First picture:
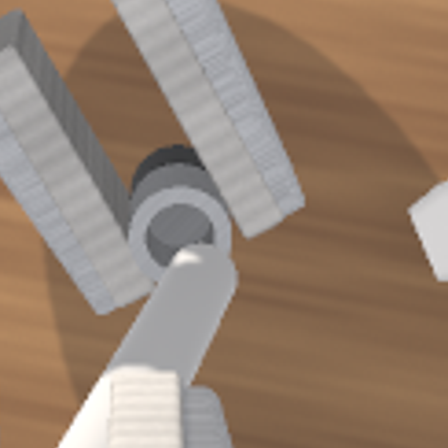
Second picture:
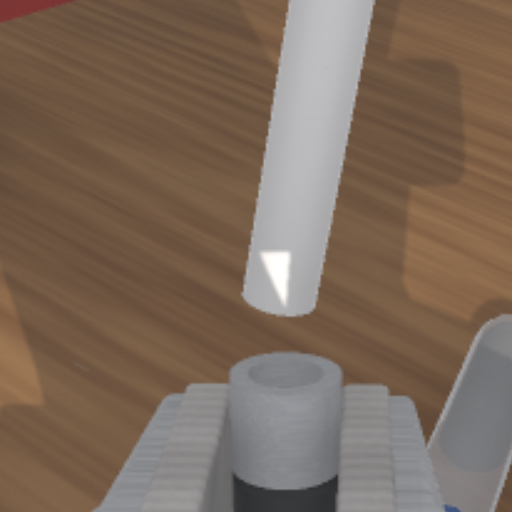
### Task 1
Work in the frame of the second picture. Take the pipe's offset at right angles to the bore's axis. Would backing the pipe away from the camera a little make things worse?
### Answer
Yes

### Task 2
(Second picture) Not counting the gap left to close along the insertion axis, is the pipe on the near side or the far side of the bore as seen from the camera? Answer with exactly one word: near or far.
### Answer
far

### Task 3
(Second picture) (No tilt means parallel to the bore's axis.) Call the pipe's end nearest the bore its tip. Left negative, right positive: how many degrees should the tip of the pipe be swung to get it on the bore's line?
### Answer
9°

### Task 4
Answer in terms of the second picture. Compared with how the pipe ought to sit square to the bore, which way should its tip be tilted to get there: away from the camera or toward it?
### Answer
Toward it

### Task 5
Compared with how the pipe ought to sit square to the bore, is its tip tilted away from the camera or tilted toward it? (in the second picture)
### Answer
Away from the camera

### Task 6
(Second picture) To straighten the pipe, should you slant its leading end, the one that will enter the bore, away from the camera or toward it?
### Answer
toward

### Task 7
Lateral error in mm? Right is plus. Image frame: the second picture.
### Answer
-0.8 mm

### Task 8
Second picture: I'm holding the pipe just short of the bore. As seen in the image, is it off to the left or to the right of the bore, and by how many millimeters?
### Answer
To the left, 0.8 mm
